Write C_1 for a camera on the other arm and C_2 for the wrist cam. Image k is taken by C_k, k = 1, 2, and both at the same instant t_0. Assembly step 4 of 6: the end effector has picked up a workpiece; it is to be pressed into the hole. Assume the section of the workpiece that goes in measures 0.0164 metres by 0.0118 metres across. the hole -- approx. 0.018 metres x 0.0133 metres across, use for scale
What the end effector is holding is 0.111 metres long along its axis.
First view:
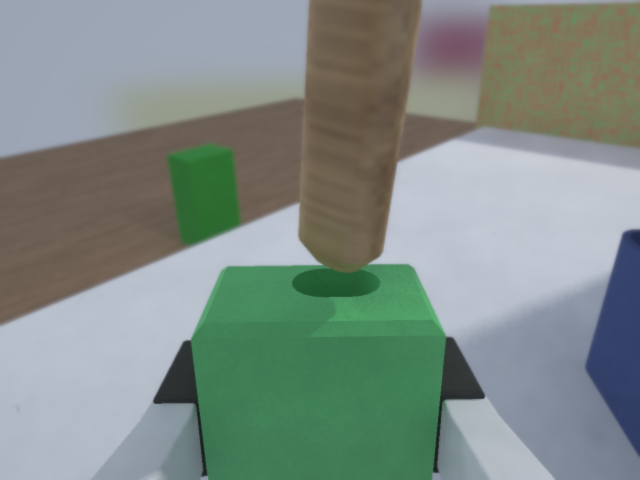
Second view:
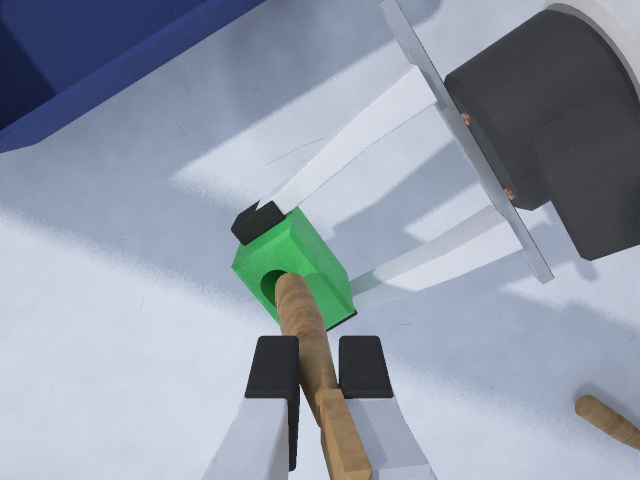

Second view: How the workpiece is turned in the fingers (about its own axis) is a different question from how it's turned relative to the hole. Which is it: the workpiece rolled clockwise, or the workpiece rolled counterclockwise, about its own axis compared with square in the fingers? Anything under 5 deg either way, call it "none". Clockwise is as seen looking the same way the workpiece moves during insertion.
none
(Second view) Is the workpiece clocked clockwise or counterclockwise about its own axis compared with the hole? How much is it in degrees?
35 deg clockwise
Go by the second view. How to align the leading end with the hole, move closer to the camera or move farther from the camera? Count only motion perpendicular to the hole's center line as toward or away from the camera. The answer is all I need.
farther
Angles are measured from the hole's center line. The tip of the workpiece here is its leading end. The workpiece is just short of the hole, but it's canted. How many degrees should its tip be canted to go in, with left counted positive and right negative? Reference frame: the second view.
-6°
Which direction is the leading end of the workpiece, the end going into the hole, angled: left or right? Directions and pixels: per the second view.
left
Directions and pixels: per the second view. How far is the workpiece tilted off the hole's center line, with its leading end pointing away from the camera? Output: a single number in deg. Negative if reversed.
+11
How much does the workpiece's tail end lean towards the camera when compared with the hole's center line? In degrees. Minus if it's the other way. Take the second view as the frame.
+11
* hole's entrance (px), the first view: (336, 281)
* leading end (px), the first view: (338, 258)
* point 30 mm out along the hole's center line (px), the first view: (336, 131)
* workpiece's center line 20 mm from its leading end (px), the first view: (348, 159)
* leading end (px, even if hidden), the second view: (290, 291)
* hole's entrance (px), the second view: (281, 290)
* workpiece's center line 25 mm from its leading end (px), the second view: (297, 313)
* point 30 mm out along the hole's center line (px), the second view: (276, 330)
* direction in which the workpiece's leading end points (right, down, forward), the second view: [-0.15, -0.17, 0.97]
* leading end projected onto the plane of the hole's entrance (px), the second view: (290, 283)
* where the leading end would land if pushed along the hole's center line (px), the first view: (338, 292)
